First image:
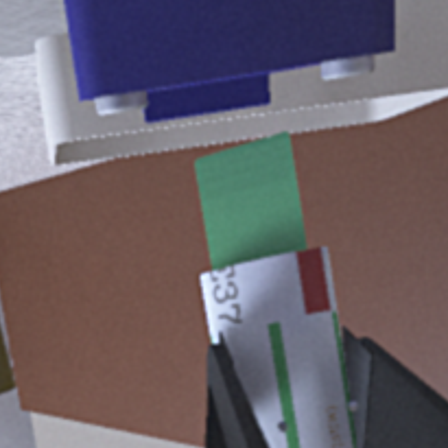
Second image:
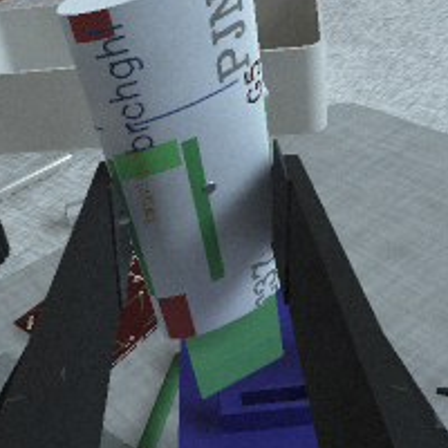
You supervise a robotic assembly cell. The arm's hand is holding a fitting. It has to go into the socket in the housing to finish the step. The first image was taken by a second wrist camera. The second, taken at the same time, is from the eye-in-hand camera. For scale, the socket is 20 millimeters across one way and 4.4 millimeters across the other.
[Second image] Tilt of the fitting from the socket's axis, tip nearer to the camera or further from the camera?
Further
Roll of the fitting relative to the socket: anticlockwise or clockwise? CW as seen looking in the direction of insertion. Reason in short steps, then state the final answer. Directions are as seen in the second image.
Across its tip, its midline runs from [202, 390] to [274, 351]
Matched to the socket, that would run from [197, 376] to [280, 365]
So it's rolled about 24° anticlockwise
So: Anticlockwise
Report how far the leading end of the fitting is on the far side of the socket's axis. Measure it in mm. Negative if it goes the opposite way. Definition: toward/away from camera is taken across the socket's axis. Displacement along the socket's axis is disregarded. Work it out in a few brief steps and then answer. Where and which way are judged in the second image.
The second image: tip at [238, 371], socket at [273, 395]
The first image: tip at [242, 147], socket at [206, 114]
Let g be the gap along the axis, d the offset away from the second image's camera, and s the offset to the right in the second image
s ≈ -6.5 mm
In the second image it looks 5.4 mm out along the axis: 0.77 g + 0.63 d + 0.02 s = 5.4
In the first image it looks 6.8 mm out along the axis: 1.0 g - 0.03 d = 6.8
Solving: g = 6.8 mm, d = 0.5 mm
So: +0.5
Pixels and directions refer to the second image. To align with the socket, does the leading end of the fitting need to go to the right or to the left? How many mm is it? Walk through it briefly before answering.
Tip at [238, 371], socket at [273, 395]
Gap along the axis ≈ 6.8 mm
Pushed straight in, it lands at [242, 397]
Its miss has a component of 31.2 px to the left
Scale that way ≈ 4.84 px/mm
Offset = 31.2 / 4.84 = 6.4 mm
So: 6.4 mm right
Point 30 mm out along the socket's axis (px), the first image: [221, 271]
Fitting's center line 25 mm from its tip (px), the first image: [264, 276]
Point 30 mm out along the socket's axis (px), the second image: [260, 269]
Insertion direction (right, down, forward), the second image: [0.13, 0.89, 0.43]
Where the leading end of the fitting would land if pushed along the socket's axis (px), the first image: [240, 108]
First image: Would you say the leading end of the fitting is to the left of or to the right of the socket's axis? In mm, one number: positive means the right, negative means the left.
+6.3
